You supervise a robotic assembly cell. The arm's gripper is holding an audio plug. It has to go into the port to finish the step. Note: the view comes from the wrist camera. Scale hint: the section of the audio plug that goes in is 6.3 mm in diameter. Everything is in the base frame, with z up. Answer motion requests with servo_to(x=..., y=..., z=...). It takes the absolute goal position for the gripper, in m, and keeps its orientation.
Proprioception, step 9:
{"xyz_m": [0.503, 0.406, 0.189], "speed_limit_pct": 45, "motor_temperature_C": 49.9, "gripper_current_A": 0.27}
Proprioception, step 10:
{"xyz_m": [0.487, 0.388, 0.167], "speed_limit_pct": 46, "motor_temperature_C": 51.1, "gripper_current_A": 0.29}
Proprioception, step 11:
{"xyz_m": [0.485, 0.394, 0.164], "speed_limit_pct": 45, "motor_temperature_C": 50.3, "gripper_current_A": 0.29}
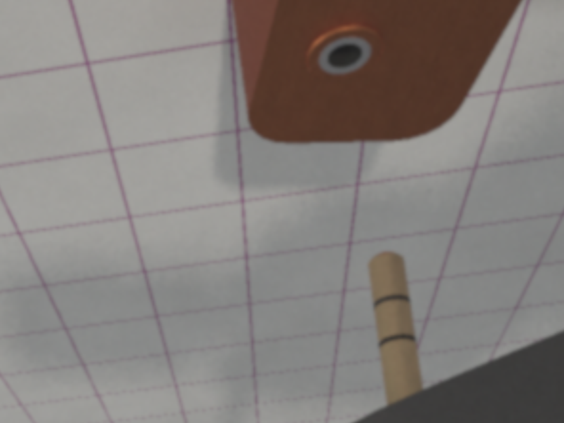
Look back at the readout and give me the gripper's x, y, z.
[0.485, 0.394, 0.164]
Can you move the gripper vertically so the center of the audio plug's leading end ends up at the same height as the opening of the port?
servo_to(x=0.485, y=0.394, z=0.119)
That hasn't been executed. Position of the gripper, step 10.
[0.487, 0.388, 0.167]
